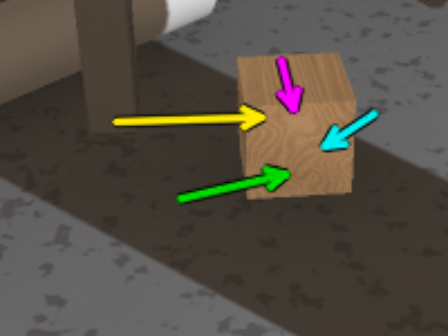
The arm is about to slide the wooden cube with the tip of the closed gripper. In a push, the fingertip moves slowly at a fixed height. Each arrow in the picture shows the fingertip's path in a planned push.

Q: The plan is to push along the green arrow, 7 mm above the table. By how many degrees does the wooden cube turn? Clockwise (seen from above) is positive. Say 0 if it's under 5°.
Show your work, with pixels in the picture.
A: The push goes from [180, 198] to [285, 174].
In the picture, it goes mostly right.
The center of mass is at [293, 124]. Projected to the push's height, it's at [293, 150].
The push's line passes below the center of mass.
Pushing right, below the center of mass, turns it counterclockwise.
Answer: -23
